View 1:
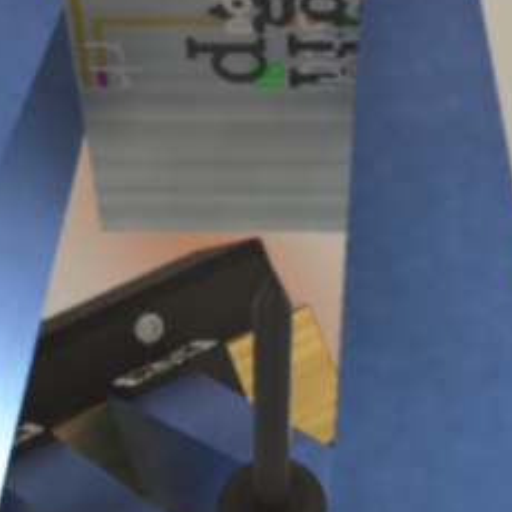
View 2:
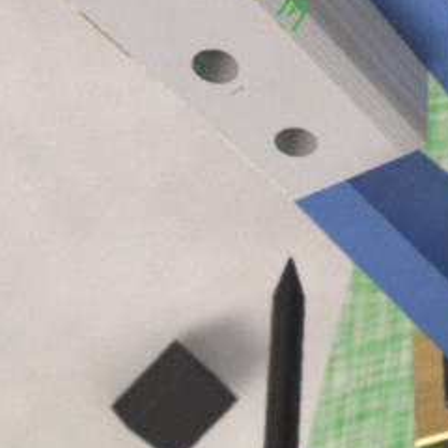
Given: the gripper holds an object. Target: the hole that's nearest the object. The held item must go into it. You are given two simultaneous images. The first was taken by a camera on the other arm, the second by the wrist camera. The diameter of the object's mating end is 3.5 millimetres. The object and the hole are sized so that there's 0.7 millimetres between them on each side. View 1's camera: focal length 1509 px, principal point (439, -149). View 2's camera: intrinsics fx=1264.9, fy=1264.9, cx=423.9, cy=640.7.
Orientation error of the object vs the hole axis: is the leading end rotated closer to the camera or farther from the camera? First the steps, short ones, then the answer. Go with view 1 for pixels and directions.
Leading end at (273, 272)
30 mm back along its center line: (271, 454)
If it were straight, that would be at (287, 478)
The difference has a component of 24.5 px farther from the camera
At about 9.37 px/mm, that's 24.5 / 9.37 = 2.6 mm
Its back end leans asin(2.6 / 30) = 5° that way, so its leading end points closer to the camera
Final answer: Closer

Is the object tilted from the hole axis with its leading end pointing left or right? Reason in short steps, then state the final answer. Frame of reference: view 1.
Leading end at (273, 272)
30 mm back along its center line: (271, 454)
If it were straight, that would be at (287, 478)
The difference has a component of 14.2 px left
At about 10.48 px/mm, that's 14.2 / 10.48 = 1.4 mm
Its back end leans asin(1.4 / 30) = 3° that way, so its leading end points right
Final answer: Right

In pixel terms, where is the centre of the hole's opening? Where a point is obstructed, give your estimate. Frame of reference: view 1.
(264, 150)

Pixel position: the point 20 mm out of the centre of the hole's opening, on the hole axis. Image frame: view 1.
(275, 313)

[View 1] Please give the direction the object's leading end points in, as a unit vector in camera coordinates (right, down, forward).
[0.07, -0.77, -0.64]

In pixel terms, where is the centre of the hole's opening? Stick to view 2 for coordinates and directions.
(296, 142)

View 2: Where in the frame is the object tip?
(290, 258)

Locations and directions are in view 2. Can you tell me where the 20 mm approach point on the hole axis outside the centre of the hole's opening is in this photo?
(289, 302)

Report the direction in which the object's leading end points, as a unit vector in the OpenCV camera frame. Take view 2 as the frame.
[0.00, -0.92, 0.39]

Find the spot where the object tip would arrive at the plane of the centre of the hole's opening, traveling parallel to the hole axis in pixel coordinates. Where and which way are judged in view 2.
(295, 142)

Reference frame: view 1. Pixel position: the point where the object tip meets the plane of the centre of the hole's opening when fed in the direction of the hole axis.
(264, 149)
